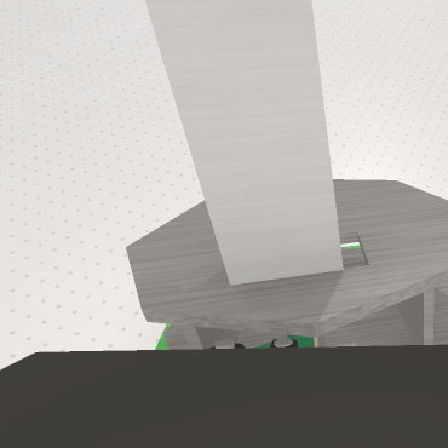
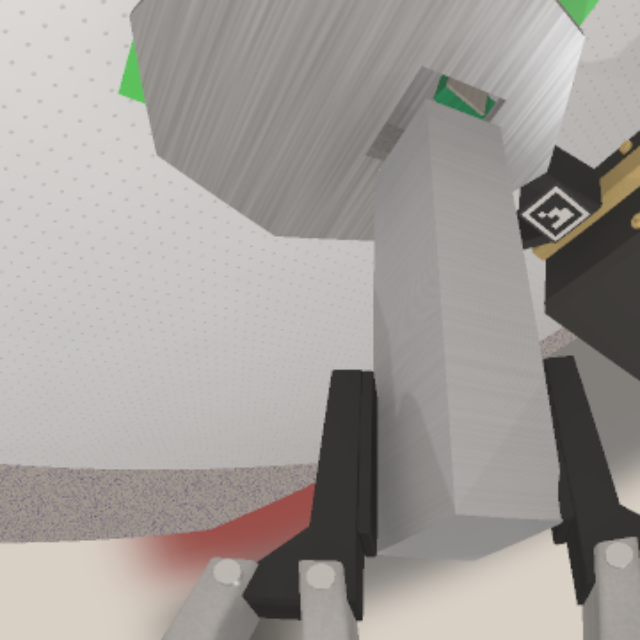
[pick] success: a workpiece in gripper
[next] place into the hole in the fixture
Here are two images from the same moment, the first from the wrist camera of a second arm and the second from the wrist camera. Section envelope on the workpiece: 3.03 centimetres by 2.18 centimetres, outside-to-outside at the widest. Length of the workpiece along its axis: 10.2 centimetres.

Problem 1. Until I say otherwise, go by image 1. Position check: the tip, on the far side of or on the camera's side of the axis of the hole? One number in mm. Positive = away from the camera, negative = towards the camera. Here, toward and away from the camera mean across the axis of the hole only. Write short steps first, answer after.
Image 1: tip at [288, 259], hole at [310, 253]
Image 2: tip at [435, 152], hole at [433, 128]
Let g be the gap along the axis, d the offset away from image 1's camera, and s the offset to the right in image 1
s ≈ -6.6 mm
In image 1 it looks -0.7 mm out along the axis: 0.9 g + 0.44 d + 0.01 s = -0.7
In image 2 it looks 0.0 mm across the axis (right is positive): -0.88 d + 0.47 s = 0.0
Solving: g = 1.0 mm, d = -3.5 mm
Answer: -3.5
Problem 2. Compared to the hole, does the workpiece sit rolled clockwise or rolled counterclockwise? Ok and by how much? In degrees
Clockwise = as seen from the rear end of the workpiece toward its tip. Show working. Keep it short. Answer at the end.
Across its tip, its midline runs from [235, 266] to [339, 252]
Matched to the hole, that would run from [235, 266] to [339, 252]
So it's rolled about 0°
Answer: 0°
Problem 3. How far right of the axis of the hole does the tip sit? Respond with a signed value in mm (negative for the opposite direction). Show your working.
Tip at [288, 259], hole at [310, 253]
Gap along the axis ≈ 1.0 mm
Pushed straight in, it lands at [289, 262]
Its miss has a component of 22.4 px left
Scale that way ≈ 3.39 px/mm
Offset = 22.4 / 3.39 = 6.6 mm
Answer: -6.6
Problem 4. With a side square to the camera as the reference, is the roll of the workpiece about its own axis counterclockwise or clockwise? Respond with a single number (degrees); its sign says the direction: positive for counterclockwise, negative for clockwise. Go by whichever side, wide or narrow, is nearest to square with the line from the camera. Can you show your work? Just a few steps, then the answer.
Across its tip, its midline runs from [235, 266] to [339, 252]
Square to the camera, that would run from [234, 268] to [338, 250]
So it's rolled about 5° clockwise
Answer: -5
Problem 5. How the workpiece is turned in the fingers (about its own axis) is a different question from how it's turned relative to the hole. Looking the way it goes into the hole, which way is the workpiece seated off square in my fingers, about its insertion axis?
Clockwise
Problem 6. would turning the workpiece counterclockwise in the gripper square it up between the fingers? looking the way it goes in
yes
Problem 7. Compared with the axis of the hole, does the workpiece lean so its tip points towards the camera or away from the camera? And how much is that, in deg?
0°
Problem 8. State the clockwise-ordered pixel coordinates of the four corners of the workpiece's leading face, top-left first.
[239, 250], [336, 238], [343, 269], [230, 285]
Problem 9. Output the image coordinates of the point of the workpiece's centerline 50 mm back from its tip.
[249, 64]
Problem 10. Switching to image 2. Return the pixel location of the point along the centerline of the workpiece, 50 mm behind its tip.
[448, 308]
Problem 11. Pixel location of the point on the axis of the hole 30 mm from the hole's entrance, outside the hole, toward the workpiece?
[441, 214]
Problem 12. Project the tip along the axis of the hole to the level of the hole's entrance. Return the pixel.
[435, 149]
